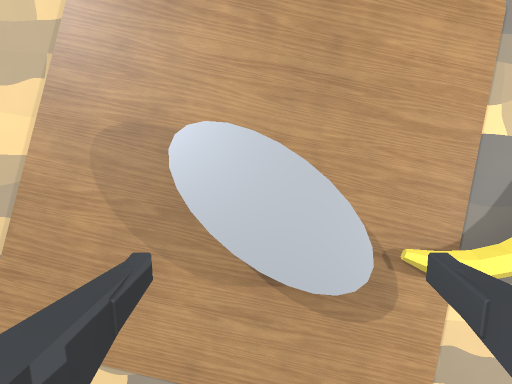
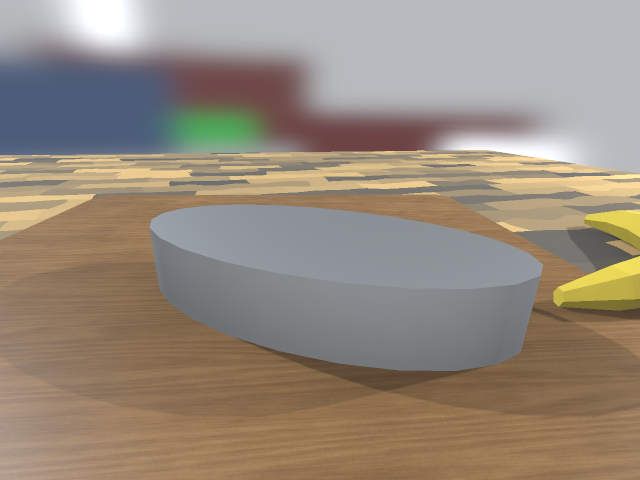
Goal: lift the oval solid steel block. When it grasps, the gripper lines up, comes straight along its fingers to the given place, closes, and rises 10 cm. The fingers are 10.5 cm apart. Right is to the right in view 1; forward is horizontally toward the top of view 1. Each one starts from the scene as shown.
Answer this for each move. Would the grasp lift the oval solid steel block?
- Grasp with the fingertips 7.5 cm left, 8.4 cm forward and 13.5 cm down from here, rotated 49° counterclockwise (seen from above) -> No.
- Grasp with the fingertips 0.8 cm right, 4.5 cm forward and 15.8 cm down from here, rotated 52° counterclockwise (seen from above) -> No.
